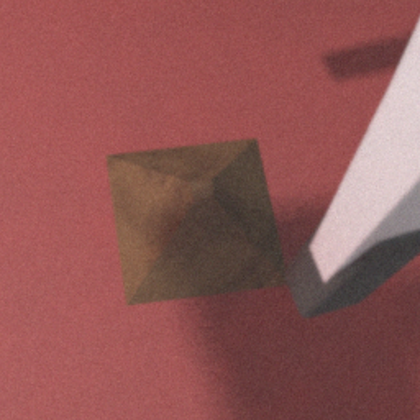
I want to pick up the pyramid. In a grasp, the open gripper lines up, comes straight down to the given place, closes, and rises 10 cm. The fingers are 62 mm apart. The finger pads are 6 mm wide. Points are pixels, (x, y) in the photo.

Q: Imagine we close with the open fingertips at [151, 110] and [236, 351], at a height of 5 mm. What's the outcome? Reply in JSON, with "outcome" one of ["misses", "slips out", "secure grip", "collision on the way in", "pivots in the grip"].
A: {"outcome": "slips out"}
